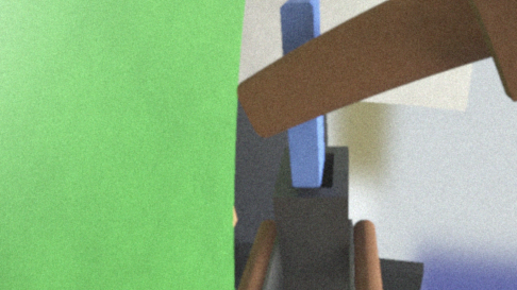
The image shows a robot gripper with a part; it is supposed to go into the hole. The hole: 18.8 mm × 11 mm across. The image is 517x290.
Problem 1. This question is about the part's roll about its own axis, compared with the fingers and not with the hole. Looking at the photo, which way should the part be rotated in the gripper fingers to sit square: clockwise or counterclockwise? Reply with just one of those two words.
clockwise

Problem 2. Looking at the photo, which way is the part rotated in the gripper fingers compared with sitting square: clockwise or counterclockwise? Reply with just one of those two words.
counterclockwise

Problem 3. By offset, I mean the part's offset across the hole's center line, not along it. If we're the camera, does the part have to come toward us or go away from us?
away from us

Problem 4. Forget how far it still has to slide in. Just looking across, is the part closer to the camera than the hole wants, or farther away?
closer

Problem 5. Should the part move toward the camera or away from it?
away

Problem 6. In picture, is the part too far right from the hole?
No

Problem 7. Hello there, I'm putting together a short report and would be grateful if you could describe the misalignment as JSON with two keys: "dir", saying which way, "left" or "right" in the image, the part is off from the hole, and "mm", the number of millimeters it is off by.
{"dir": "left", "mm": 1}
